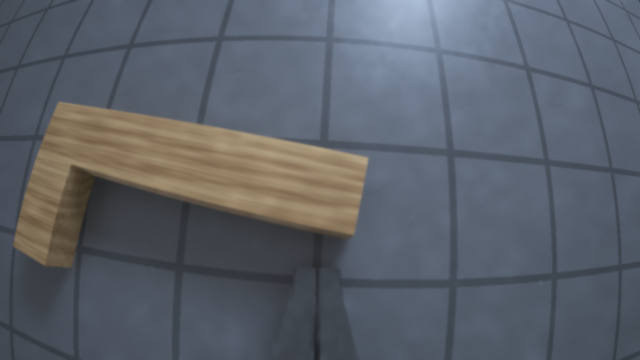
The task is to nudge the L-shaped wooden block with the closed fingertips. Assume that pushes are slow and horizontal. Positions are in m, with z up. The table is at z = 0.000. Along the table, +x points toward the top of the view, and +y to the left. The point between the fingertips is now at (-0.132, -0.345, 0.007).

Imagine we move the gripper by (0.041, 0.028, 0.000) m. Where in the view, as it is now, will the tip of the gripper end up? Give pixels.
(241, 166)

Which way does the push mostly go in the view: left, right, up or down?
up

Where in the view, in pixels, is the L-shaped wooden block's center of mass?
(139, 174)

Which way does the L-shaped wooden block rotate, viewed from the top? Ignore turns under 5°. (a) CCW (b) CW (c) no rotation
a

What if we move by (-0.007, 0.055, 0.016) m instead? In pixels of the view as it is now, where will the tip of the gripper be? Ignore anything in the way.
(147, 295)

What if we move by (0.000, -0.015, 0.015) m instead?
(366, 283)
